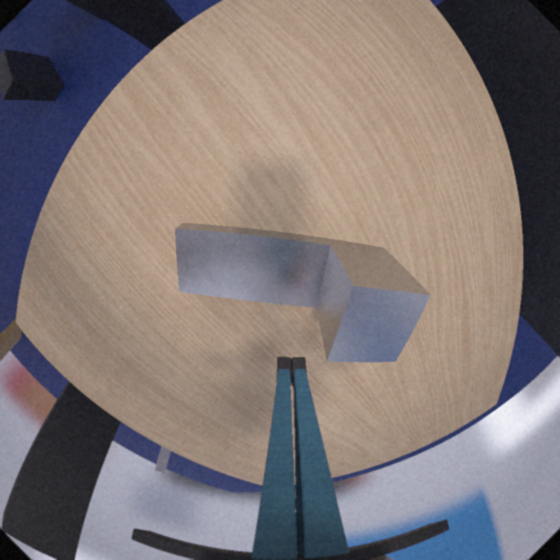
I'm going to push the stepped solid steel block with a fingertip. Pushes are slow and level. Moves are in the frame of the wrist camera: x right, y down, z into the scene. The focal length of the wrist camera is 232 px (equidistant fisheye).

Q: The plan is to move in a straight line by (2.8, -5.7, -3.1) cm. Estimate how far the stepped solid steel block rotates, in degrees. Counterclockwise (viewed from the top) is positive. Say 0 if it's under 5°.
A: 0

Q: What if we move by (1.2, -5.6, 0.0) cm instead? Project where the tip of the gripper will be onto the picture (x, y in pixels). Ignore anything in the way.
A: (310, 271)

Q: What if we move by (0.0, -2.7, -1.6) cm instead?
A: (292, 325)
